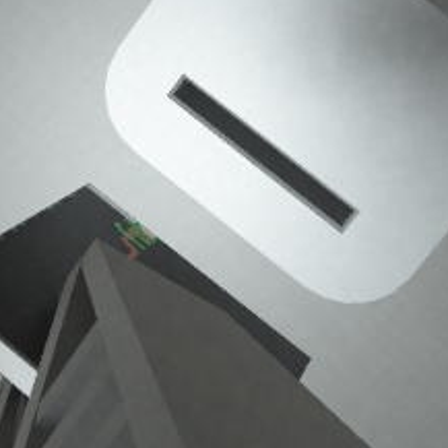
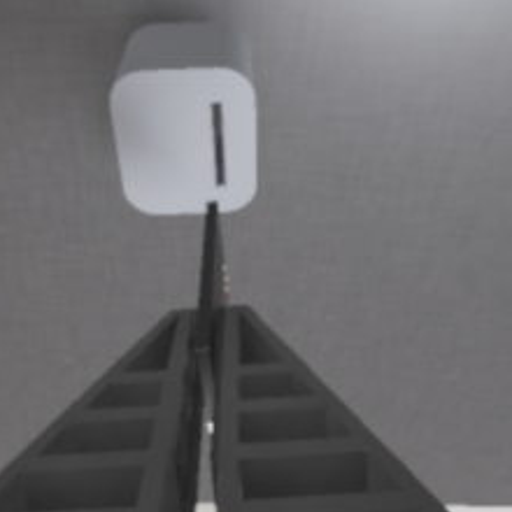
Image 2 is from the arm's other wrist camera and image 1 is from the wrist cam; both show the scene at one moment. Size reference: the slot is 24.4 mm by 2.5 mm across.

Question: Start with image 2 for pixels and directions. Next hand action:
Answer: Tilt the held memory card's tail end 2° right and 4° towards the camera, pivoting on its leading end. Twist it 2° clockwise, as seen from its tail end. Move the held memory card 1.7 mm away from the camera. Then guide it straight in.
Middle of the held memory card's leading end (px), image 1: (191, 277)
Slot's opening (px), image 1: (261, 152)
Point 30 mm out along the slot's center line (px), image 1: (202, 230)
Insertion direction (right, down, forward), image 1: [0.26, -0.09, 0.96]
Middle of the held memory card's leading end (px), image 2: (217, 247)
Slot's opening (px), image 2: (218, 147)
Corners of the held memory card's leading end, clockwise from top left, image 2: (206, 200), (217, 199), (227, 289), (217, 289)
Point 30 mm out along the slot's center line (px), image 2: (218, 221)
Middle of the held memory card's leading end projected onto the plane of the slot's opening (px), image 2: (217, 141)
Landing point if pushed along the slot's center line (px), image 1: (274, 161)

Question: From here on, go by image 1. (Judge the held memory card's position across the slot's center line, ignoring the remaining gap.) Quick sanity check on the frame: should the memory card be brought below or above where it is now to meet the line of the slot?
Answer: Above

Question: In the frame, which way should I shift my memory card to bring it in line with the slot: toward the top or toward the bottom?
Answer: top
